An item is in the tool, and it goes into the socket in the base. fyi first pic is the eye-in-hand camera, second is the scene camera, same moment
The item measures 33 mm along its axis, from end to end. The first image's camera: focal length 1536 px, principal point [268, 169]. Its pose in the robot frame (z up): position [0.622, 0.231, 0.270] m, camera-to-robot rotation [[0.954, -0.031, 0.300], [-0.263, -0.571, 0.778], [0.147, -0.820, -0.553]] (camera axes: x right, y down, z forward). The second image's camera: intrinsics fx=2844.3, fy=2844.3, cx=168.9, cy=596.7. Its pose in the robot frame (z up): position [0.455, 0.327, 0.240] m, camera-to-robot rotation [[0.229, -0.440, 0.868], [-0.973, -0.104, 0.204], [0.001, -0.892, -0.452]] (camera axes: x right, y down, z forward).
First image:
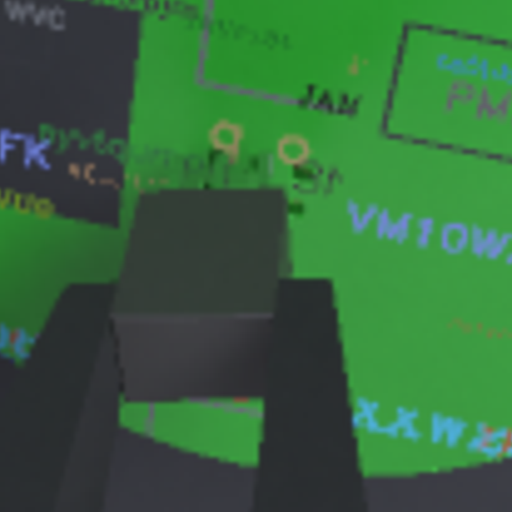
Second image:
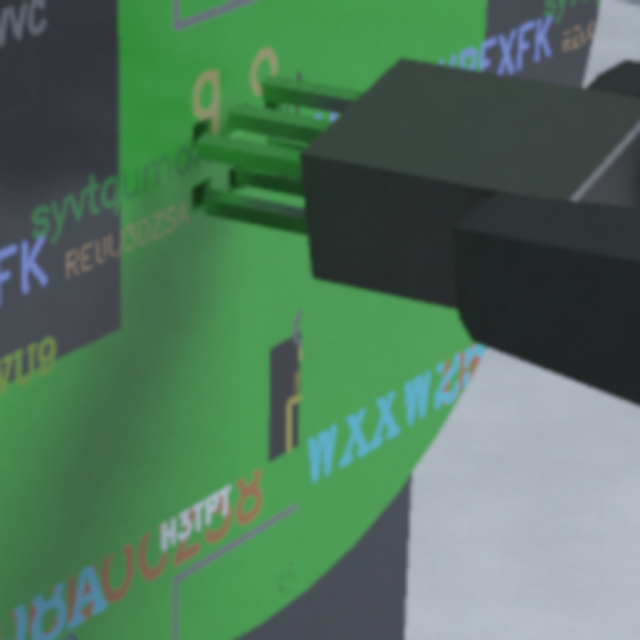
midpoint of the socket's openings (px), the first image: [256, 184]
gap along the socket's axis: 0.25 cm
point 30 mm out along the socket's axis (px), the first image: [214, 342]
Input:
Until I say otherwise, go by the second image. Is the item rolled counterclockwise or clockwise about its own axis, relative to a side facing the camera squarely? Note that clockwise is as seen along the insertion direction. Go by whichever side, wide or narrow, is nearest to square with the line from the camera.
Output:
counterclockwise
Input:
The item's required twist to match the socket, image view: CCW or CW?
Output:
CW
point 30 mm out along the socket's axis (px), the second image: [557, 224]
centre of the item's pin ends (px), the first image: [225, 175]
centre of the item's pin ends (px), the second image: [237, 144]
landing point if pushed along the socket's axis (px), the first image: [228, 164]
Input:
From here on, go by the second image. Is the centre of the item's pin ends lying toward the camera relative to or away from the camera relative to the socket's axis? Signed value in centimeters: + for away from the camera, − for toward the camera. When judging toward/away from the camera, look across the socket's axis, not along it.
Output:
-0.41
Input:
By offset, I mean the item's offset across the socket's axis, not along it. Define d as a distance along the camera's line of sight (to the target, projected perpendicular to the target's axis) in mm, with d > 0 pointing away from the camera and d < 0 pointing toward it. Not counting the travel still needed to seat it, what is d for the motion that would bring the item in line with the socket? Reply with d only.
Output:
4.1
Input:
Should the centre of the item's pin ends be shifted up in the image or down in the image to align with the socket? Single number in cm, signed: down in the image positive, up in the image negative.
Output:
0.05
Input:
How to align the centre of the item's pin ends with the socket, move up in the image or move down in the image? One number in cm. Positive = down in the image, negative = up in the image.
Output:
0.05
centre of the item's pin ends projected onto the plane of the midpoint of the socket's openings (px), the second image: [212, 138]
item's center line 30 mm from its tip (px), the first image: [200, 339]
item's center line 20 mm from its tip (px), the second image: [459, 187]
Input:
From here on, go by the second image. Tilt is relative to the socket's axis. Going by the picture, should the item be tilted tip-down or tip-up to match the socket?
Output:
tip-up
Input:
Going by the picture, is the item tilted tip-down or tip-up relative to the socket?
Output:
tip-down
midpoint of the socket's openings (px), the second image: [237, 150]
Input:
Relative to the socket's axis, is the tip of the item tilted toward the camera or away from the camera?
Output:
toward
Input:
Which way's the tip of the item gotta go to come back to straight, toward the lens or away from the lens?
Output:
Away
